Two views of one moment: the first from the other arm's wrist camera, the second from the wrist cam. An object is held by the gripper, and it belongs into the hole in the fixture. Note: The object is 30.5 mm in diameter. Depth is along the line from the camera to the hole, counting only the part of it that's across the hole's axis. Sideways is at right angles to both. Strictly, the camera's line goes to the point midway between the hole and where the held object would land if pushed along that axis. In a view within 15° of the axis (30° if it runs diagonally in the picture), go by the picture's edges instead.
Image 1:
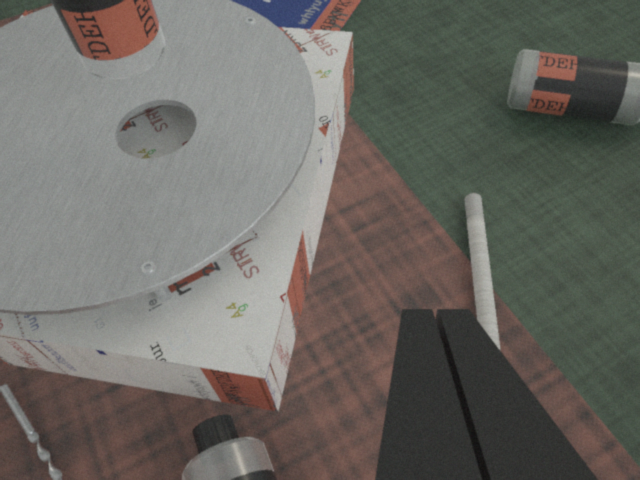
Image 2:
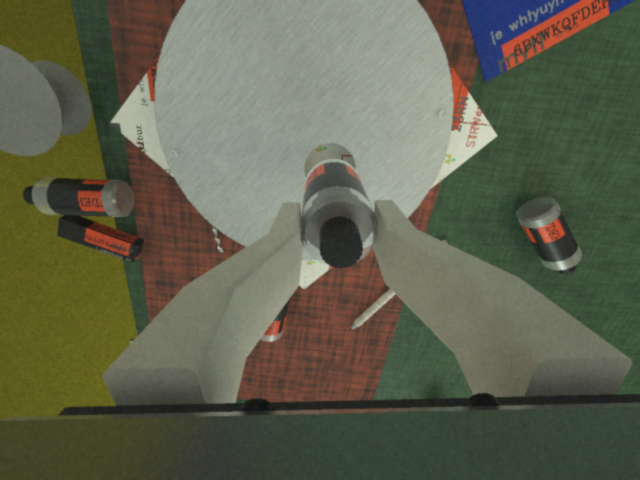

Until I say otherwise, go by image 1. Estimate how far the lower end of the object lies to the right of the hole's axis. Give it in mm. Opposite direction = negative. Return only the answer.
0.1

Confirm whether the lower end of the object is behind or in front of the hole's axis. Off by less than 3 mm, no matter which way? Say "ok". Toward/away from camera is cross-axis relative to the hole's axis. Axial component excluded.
ok

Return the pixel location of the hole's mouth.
[156, 127]

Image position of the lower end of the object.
[125, 54]

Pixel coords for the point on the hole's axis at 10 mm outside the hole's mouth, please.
[148, 110]

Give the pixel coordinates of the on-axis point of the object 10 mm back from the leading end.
[115, 31]

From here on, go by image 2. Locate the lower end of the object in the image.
[332, 185]

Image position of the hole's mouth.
[330, 169]

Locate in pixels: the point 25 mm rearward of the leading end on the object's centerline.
[334, 199]

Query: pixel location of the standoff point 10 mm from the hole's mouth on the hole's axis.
[330, 173]

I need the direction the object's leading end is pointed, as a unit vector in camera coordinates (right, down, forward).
[0.00, -0.45, 0.90]

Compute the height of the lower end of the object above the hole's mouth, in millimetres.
37.1 mm

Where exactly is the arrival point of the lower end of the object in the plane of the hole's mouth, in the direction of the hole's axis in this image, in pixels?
[330, 168]

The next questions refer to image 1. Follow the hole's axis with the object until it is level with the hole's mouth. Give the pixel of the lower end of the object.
[156, 127]
